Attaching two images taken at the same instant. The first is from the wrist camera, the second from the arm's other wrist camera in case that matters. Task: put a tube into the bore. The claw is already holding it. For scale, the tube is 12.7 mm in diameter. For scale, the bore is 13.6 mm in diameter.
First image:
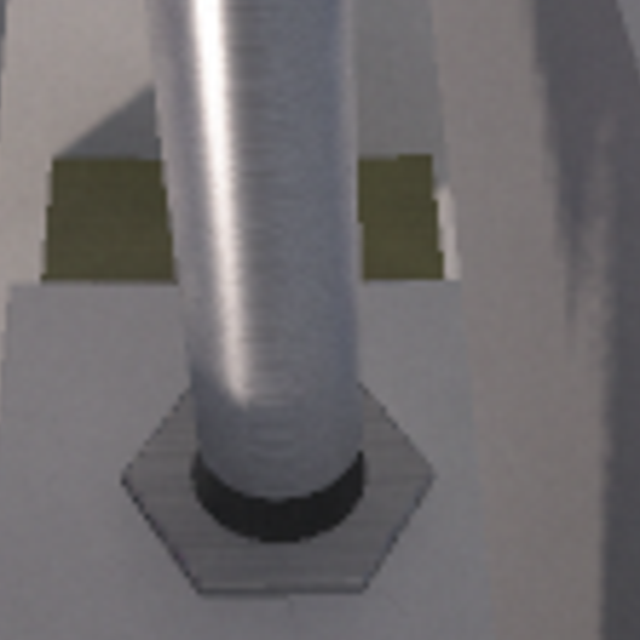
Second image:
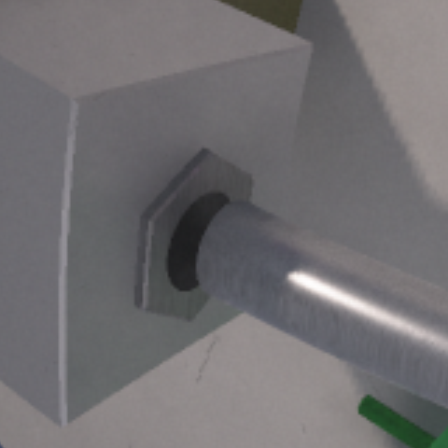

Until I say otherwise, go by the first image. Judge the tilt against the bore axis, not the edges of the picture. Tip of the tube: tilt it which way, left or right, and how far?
2.9° to the left
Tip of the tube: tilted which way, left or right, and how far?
2.9° to the right
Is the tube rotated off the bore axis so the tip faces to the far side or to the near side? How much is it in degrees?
Far side, 0.2°
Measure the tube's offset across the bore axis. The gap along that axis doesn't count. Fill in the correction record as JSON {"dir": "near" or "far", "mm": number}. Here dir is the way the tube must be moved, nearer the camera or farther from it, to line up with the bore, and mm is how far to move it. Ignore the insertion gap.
{"dir": "near", "mm": 2}
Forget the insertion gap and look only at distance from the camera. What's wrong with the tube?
Too far from the camera.
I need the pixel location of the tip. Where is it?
(279, 432)
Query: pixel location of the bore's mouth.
(278, 472)
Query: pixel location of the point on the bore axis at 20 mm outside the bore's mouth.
(282, 324)
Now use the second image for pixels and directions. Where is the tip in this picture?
(227, 247)
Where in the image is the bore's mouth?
(200, 241)
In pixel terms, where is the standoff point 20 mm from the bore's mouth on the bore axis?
(323, 308)
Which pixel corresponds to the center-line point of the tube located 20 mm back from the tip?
(353, 307)
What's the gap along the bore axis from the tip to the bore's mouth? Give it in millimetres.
3 mm
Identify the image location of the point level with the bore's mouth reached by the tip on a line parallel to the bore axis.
(209, 237)
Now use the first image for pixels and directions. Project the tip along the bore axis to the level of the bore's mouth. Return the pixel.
(279, 453)
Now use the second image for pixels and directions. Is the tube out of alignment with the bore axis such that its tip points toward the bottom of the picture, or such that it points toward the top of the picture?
Down
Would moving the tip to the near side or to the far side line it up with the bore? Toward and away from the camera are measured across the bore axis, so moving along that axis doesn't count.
Near side
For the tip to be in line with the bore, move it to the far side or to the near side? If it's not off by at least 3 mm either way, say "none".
none
